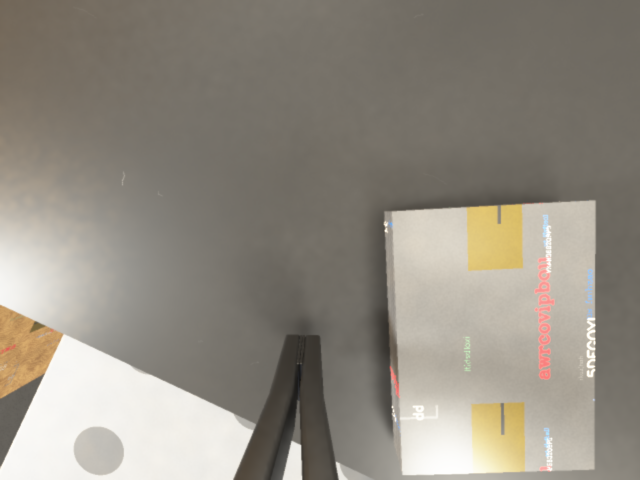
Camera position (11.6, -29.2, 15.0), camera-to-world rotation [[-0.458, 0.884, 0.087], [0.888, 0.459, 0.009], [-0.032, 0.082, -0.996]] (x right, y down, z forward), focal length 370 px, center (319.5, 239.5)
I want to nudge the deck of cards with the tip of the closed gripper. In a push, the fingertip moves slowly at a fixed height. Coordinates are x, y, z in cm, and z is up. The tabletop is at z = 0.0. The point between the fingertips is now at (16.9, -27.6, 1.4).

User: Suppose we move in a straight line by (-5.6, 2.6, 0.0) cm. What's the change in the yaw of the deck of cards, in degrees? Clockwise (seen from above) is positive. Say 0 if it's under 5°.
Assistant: 23

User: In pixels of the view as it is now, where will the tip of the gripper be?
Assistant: (435, 253)

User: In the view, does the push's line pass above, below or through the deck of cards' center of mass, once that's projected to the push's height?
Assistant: Above it

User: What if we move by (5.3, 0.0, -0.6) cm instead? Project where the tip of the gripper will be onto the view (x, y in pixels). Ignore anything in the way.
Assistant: (245, 458)
